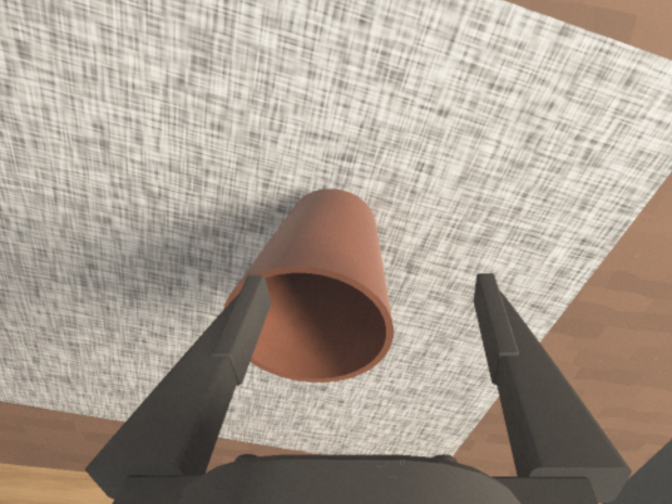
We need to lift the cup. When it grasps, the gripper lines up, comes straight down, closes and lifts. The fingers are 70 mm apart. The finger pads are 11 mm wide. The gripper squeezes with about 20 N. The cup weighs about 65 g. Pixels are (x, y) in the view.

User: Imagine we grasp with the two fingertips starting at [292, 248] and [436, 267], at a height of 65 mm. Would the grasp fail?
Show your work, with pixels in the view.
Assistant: Way in: a finger hits the cup at [280, 267].
Answer: Yes
